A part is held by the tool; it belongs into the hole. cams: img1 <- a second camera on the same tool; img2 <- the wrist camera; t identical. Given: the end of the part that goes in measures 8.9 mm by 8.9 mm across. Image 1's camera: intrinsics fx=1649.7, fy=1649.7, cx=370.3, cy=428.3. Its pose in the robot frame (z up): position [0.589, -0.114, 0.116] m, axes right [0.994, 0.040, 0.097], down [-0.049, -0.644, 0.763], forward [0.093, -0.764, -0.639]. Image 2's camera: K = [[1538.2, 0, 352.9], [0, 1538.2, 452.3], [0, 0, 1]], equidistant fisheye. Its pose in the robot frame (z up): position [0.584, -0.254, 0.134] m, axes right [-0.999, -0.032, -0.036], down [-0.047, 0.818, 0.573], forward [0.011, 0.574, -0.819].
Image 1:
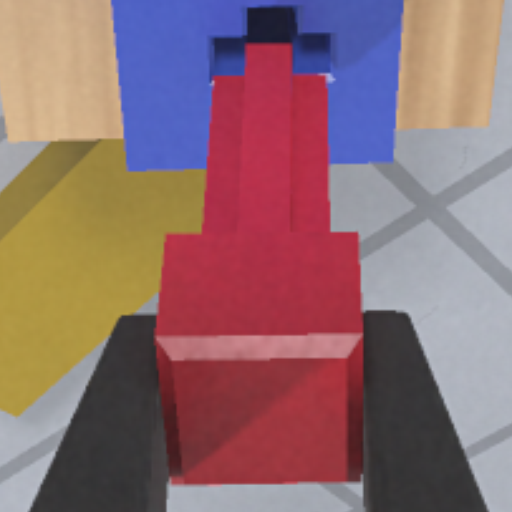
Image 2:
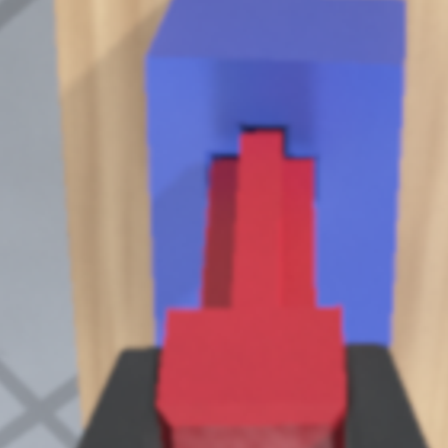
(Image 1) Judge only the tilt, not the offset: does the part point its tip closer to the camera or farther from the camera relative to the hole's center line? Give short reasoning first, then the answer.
If it were straight, the part would be seen about 38° from end-on
It's seen about 31° from end-on
Its rear end leans 38 - 31 = 7° closer to the camera, so its tip points farther from the camera
Answer: farther
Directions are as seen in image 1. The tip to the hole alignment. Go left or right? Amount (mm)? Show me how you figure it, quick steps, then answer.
Tip at (271, 91), hole at (272, 58)
Gap along the axis ≈ 2.4 mm
Pushed straight in, it lands at (269, 72)
Its miss has a component of 4.7 px left
Scale that way ≈ 12.43 px/mm
Offset = 4.7 / 12.43 = 0.4 mm
Answer: 0.4 mm right
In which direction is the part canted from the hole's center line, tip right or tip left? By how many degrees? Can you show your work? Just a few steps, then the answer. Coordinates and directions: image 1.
Tip at (271, 91)
30 mm back along its center line: (265, 328)
If it were straight, that would be at (296, 369)
The difference has a component of 27.4 px left
At about 14.85 px/mm, that's 27.4 / 14.85 = 1.8 mm
Its rear end leans asin(1.8 / 30) = 3° that way, so its tip points right
Answer: 3° right
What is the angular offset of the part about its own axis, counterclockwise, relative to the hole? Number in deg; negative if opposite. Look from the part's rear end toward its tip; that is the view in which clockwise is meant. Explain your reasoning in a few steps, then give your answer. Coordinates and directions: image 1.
Across its tip, its midline runs from (221, 91) to (320, 90)
Matched to the hole, that would run from (221, 90) to (320, 91)
So it's rolled about 1° counterclockwise
Answer: 1
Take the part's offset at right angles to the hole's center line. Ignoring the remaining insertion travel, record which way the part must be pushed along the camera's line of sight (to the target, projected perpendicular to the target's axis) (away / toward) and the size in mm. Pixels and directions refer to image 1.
Toward, 1.3 mm
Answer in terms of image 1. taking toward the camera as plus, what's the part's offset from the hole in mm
-1.3 mm
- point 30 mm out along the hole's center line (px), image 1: (298, 330)
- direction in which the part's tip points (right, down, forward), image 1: [-0.03, -0.68, 0.74]
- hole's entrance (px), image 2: (261, 176)
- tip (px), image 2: (262, 173)
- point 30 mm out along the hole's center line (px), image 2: (226, 348)
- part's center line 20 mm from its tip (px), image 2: (258, 310)
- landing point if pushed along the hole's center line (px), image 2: (265, 163)
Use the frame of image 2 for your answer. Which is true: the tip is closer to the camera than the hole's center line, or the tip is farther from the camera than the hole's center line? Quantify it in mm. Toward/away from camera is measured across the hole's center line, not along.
1.4 mm closer
